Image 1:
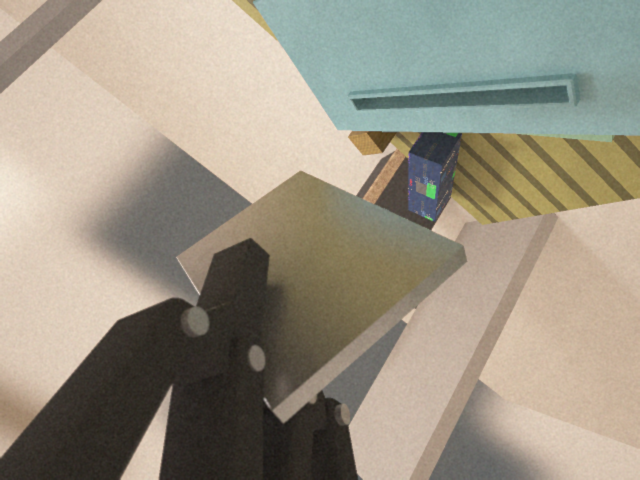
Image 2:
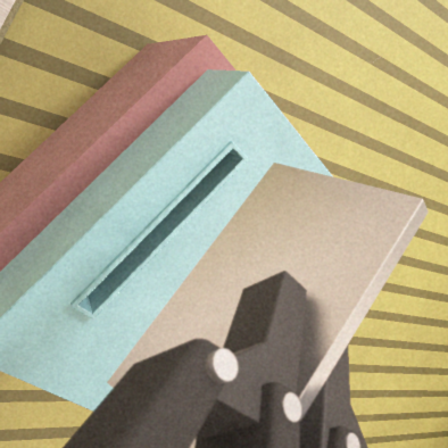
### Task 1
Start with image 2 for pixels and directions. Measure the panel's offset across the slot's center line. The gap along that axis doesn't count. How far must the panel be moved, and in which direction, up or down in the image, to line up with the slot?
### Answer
1 mm down
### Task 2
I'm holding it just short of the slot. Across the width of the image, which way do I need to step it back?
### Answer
To the left.
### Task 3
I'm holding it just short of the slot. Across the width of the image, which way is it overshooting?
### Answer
To the right.
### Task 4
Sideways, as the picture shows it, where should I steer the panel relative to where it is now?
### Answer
Further left
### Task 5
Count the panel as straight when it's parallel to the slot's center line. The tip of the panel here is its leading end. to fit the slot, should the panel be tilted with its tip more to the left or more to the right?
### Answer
right
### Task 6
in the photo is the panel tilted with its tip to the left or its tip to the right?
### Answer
left
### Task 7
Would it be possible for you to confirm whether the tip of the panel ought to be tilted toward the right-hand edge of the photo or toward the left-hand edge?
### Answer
It ought to be tilted toward the right-hand edge.
